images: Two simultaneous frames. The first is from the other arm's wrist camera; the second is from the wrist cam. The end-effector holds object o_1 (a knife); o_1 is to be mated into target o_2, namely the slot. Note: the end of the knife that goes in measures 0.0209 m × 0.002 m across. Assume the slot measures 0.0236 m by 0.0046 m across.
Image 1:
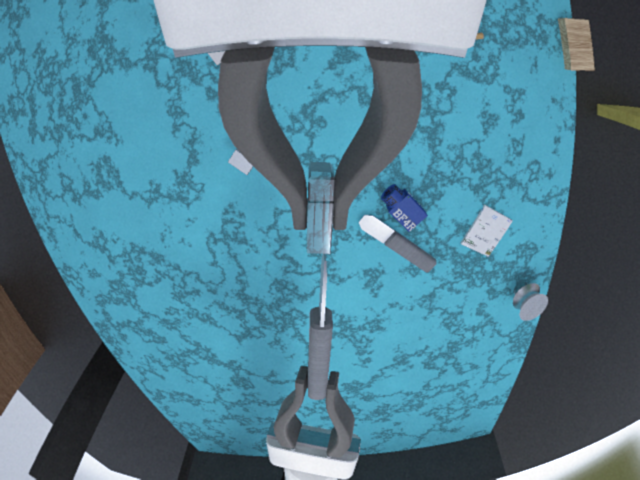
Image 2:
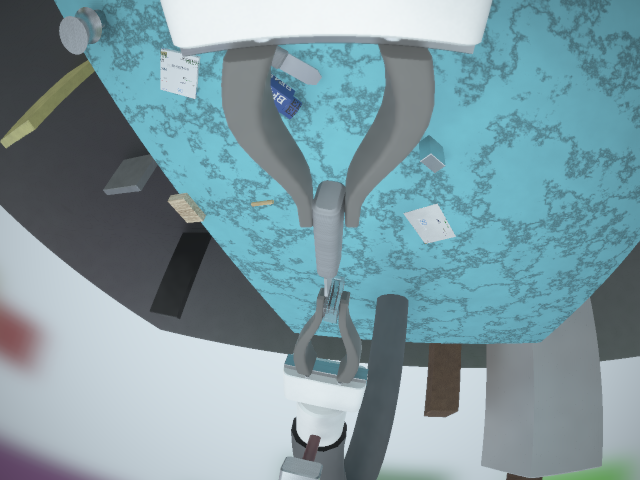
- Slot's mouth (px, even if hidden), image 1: [317, 239]
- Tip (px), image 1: [324, 255]
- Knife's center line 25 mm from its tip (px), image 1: [322, 293]
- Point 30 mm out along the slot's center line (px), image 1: [315, 286]
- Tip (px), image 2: [329, 287]
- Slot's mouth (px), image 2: [334, 292]
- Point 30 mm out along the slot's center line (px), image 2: [334, 277]
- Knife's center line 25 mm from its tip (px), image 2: [329, 274]
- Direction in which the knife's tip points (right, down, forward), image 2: [0.03, 0.51, 0.86]
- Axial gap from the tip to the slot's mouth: 0.92 cm
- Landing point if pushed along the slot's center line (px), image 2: [329, 292]
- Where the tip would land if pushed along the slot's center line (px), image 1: [325, 240]
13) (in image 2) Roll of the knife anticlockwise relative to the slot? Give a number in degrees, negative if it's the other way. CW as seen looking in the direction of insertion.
-1
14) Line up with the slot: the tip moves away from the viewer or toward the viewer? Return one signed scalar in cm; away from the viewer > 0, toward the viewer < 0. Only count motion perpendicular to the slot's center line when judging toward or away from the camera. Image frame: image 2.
-0.01
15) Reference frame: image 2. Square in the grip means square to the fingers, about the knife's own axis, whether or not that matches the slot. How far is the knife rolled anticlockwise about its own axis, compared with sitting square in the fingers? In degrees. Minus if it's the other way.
-14
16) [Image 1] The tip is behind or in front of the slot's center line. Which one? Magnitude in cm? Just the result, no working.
In front, 0.05 cm
